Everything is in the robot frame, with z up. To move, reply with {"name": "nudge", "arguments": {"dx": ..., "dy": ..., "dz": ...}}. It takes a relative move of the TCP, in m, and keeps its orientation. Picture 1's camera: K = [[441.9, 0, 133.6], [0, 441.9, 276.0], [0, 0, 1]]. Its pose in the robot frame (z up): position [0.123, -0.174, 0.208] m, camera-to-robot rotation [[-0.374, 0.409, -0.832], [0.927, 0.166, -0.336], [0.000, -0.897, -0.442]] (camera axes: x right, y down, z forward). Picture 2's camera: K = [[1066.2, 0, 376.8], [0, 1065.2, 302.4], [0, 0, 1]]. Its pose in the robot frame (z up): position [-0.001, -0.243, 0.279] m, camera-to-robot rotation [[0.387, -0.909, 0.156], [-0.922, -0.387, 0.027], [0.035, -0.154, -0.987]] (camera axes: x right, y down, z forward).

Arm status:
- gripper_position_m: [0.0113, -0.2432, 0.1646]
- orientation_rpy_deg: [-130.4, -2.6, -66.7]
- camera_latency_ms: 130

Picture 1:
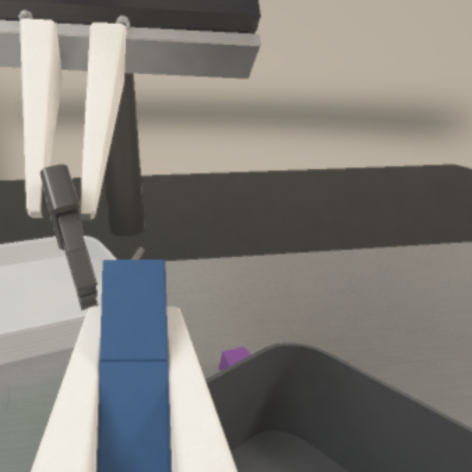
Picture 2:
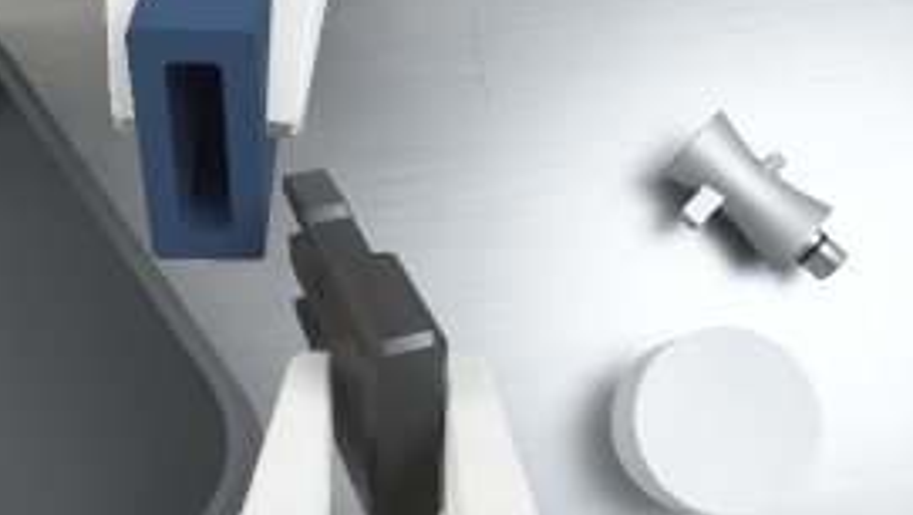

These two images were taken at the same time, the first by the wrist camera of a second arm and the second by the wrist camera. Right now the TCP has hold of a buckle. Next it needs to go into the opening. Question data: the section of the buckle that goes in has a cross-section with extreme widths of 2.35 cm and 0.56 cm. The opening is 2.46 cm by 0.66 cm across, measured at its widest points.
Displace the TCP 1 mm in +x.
{"name": "nudge", "arguments": {"dx": 0.0010, "dy": 0.0000, "dz": 0.0000}}
